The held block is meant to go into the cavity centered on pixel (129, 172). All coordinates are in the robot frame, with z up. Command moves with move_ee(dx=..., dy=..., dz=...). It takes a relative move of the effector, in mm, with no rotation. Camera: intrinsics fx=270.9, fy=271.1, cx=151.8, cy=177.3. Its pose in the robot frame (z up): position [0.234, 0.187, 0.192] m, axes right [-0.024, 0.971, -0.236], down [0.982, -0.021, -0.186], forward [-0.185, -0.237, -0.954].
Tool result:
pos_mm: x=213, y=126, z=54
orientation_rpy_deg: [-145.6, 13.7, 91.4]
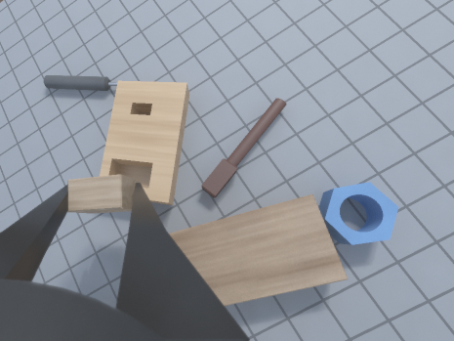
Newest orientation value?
[-145.6, 13.7, 91.4]
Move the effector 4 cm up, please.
move_ee(dx=0, dy=0, dz=40)
